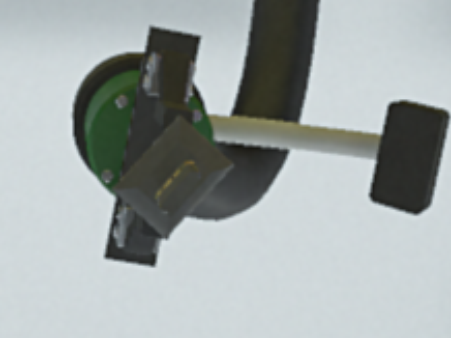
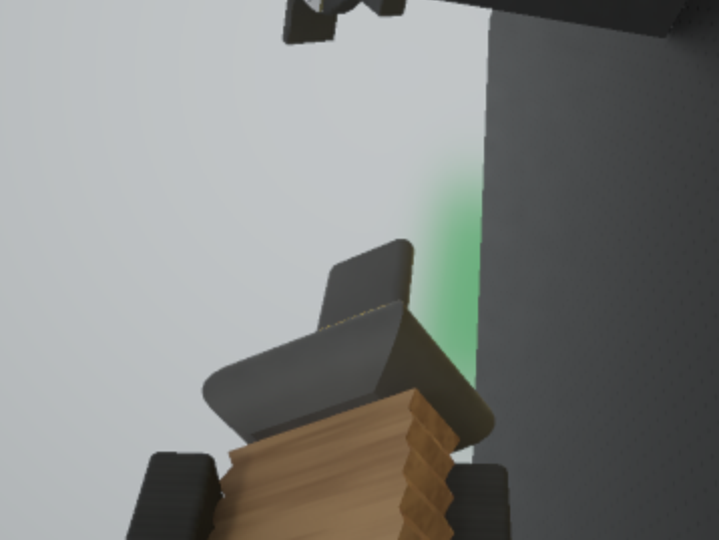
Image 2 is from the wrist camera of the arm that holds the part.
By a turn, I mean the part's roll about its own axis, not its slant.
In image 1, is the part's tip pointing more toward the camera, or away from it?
Toward
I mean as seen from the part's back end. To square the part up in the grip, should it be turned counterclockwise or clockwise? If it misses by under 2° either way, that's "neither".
Clockwise
